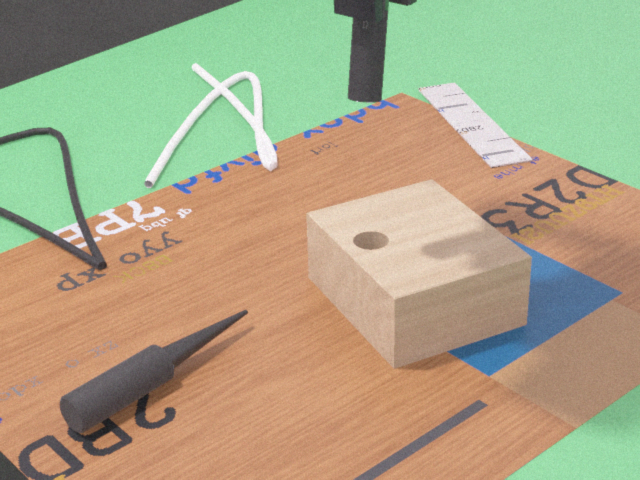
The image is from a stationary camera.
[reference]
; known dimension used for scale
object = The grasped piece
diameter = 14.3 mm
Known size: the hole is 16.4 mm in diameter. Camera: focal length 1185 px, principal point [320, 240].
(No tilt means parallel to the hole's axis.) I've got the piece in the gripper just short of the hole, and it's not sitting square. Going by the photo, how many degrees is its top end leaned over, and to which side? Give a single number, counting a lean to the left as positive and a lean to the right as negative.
-4°
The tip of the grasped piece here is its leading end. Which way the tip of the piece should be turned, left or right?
It should be turned to the right.
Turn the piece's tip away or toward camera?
away
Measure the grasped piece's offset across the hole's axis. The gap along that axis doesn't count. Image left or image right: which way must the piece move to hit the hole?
Image right
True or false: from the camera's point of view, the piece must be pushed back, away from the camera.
True
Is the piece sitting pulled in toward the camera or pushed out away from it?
Pulled in toward the camera, 10.1 mm.
